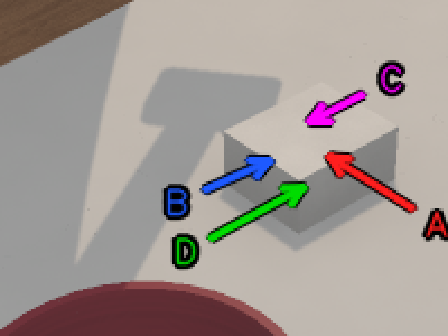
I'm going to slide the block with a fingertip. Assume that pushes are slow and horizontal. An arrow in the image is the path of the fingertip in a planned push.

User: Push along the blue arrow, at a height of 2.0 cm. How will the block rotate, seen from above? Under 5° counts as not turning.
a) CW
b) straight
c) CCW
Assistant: b

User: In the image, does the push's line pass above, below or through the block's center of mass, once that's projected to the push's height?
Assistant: Through it

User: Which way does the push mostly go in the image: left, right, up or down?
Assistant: right

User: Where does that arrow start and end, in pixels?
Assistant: From [205, 189] to [269, 161]
